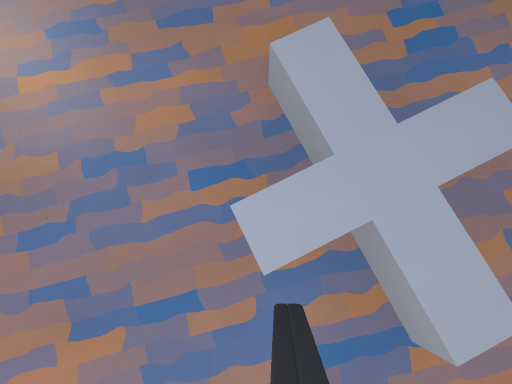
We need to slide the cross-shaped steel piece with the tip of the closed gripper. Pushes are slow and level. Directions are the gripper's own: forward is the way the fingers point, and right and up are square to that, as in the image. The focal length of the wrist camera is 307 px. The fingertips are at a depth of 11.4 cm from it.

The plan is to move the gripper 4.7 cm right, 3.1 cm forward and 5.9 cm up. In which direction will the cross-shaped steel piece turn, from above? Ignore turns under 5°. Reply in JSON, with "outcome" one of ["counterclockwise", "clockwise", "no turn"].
{"outcome": "no turn"}
